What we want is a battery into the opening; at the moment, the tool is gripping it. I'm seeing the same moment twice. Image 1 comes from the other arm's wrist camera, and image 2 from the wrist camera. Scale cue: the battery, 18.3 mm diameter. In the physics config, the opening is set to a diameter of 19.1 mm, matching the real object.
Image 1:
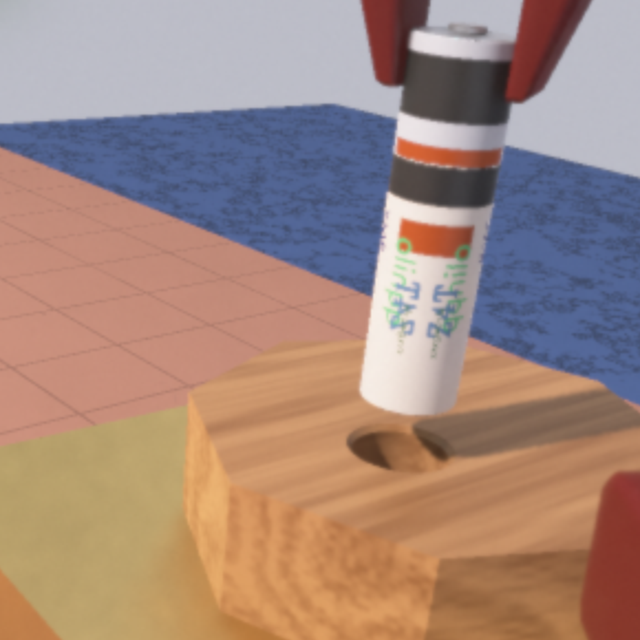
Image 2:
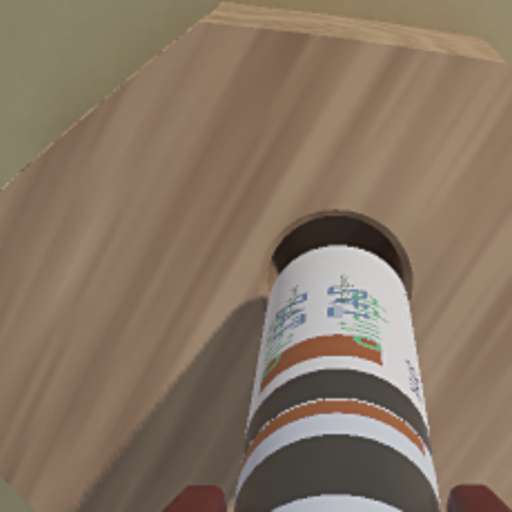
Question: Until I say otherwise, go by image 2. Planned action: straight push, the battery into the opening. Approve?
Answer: Yes. It's lined up and straight, so push it straight in.
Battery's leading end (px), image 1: (407, 396)
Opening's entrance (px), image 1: (400, 447)
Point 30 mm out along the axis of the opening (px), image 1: (424, 300)
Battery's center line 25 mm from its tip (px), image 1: (428, 270)
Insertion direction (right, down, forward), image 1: [-0.07, 0.89, 0.46]
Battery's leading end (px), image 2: (338, 311)
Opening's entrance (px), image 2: (335, 283)
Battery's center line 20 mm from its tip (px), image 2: (338, 375)
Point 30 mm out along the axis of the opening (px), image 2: (336, 373)
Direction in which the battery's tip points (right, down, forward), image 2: [0.02, -0.49, 0.87]
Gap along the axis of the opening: 10.8 mm
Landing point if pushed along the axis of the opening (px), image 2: (338, 283)
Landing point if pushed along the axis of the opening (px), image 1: (399, 446)
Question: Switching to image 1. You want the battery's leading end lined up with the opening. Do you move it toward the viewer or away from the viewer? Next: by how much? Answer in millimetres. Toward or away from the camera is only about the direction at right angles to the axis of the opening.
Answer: 0.1 mm toward
